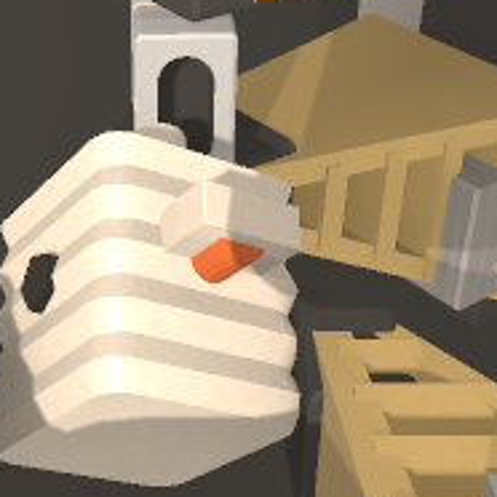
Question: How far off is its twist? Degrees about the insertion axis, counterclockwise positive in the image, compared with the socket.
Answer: -31
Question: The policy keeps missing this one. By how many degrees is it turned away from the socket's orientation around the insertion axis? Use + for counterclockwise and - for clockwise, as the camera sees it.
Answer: -31°
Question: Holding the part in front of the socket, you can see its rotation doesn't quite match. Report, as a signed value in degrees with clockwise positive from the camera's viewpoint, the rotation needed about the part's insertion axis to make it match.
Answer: -31 degrees
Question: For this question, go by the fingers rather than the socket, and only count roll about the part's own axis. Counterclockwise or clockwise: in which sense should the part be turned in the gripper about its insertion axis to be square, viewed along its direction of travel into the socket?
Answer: Counterclockwise
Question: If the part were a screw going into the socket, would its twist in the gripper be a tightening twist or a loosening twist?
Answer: It would be a tightening twist of 31 degrees.
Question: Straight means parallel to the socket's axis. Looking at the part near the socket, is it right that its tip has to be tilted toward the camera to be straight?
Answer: No
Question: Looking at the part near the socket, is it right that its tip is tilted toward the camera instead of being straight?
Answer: Yes
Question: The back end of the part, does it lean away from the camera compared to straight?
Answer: Yes
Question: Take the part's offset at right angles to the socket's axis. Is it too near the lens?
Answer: No
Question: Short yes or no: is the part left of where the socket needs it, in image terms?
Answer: Yes
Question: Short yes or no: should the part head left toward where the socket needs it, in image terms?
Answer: No
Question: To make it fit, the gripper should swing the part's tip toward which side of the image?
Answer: Left
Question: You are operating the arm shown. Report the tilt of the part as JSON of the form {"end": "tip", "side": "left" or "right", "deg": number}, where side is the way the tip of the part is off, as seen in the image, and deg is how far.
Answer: {"end": "tip", "side": "right", "deg": 4}
